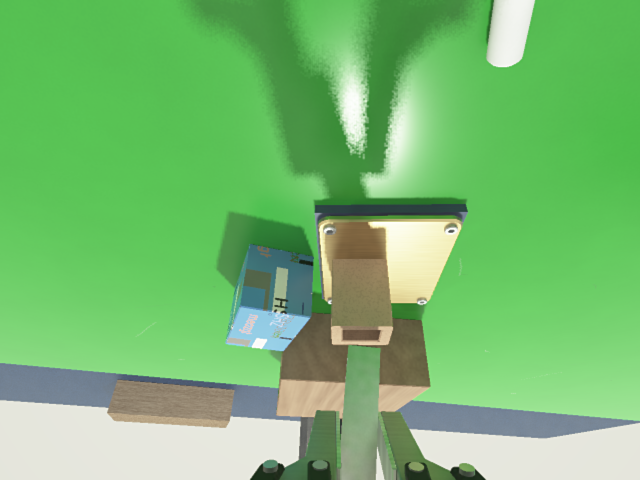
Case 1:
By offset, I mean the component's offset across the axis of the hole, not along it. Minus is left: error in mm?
1.0 mm

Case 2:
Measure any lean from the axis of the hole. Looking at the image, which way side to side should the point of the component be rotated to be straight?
Left

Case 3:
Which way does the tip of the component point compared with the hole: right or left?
Right

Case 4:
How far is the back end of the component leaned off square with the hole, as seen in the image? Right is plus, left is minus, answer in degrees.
-6°
